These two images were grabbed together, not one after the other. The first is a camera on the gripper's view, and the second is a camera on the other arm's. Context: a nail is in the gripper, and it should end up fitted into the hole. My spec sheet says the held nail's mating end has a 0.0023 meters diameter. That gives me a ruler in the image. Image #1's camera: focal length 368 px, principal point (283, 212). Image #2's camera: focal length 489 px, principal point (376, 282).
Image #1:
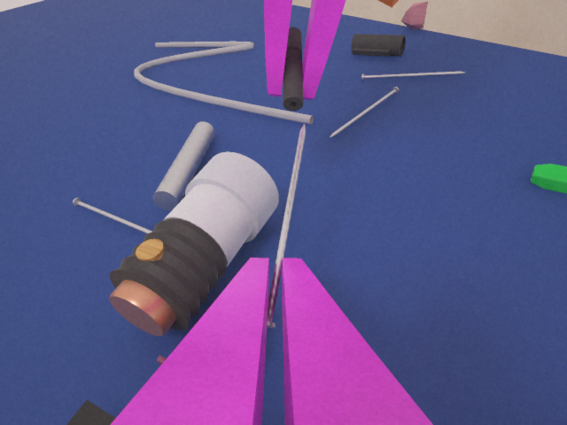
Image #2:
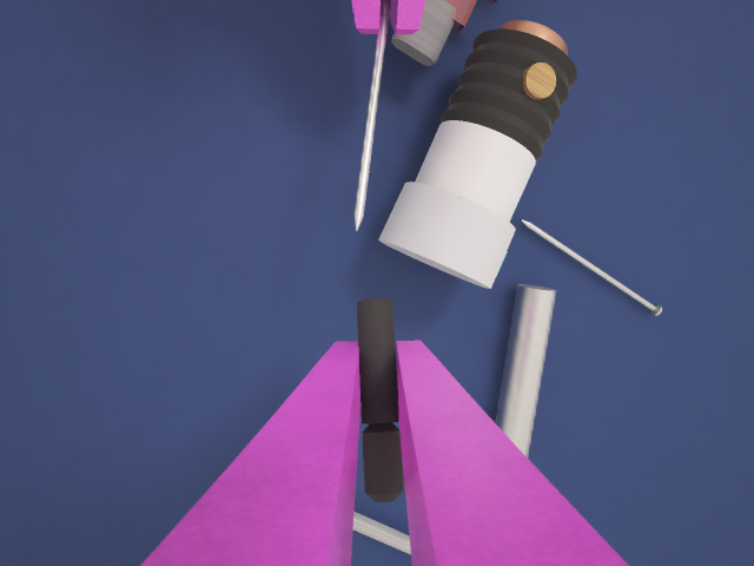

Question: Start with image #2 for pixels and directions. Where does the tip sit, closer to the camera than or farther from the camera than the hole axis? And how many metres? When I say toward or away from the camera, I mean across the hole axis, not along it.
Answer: closer, 0.0067 m
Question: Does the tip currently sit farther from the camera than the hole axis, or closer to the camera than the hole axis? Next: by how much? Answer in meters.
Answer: closer, 0.0067 m
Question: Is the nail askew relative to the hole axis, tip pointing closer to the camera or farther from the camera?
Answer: closer
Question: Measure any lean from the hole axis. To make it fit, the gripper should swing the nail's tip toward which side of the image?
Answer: Right
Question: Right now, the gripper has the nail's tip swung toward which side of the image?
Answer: Left
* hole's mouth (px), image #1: (293, 104)
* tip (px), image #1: (304, 124)
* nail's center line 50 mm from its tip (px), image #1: (281, 248)
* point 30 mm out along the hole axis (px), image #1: (293, 166)
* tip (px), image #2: (356, 230)
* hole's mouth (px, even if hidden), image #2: (374, 302)
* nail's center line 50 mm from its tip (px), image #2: (380, 44)
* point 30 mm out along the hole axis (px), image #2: (368, 182)
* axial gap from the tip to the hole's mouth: 0.0153 m
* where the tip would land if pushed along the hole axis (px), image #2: (359, 297)
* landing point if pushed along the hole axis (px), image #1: (303, 92)
